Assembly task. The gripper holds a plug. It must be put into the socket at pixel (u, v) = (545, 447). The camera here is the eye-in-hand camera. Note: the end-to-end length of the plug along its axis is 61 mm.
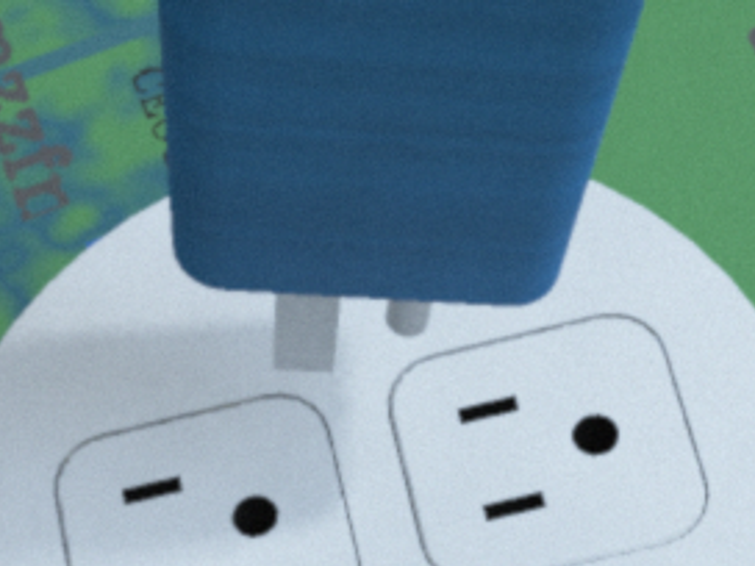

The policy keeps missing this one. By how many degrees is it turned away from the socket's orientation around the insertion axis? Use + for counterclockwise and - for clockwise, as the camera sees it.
-12°
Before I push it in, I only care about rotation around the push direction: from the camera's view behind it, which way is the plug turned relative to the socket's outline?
Clockwise
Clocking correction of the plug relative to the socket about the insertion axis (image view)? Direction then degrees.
CCW 12 deg
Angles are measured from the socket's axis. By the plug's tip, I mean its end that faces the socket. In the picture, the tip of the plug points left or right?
left
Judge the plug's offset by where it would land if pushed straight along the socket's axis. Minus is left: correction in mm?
19.7 mm
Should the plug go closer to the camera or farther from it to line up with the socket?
Closer
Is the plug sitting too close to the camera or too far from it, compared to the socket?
Too far
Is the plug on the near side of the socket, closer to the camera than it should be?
No
